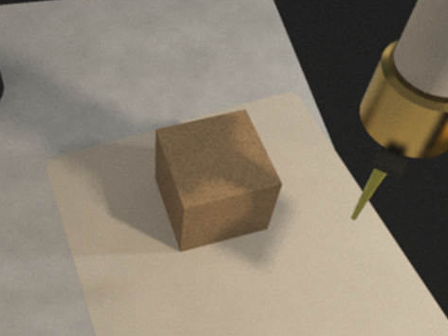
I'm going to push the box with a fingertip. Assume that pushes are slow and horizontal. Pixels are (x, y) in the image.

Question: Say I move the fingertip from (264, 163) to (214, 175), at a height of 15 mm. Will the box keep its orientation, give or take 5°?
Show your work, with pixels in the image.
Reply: In the image, it goes mostly left.
The center of mass is at (212, 180). Projected to the push's height, it's at (210, 195).
The push's line passes above the center of mass.
Pushing left, above the center of mass, turns it counterclockwise.
Answer: No.
